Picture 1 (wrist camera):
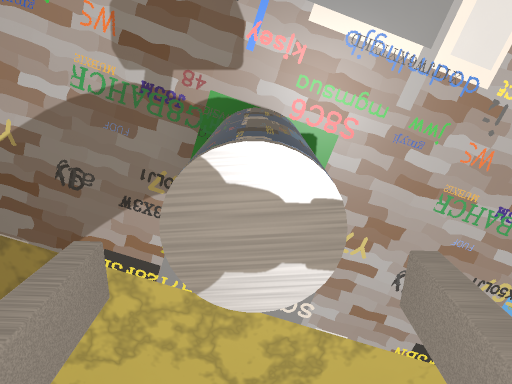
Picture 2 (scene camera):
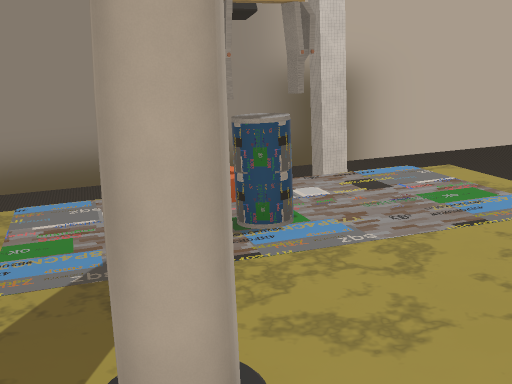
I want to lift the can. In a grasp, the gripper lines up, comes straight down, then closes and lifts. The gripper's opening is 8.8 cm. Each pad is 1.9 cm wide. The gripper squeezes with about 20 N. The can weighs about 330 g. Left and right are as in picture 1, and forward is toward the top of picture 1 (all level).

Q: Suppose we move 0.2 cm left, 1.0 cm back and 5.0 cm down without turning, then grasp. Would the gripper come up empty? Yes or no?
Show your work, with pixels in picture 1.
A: Open fingertips: [152, 229] and [352, 234]
Their height above the table: 9.4 cm
Way in: clear.
The fingers overlap it by 2.8 cm from their tips.
Width at the pads: 6.5 cm
Once gripped, the pads press on it about 10° from head-on.
Weight: about 330 g
Center of mass: [255, 183], 1.3 cm horizontally from the middle of where it's gripped
The pads can hold that.
Answer: No

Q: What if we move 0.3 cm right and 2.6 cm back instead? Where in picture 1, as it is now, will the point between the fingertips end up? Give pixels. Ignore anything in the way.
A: [263, 346]

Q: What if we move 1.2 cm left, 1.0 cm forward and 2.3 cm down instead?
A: [222, 213]

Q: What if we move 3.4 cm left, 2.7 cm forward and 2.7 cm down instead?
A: [159, 163]

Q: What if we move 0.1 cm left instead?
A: [250, 275]

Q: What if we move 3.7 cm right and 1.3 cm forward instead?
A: [386, 235]

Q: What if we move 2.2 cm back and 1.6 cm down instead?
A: [255, 305]

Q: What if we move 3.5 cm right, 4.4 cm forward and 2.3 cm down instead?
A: [367, 114]
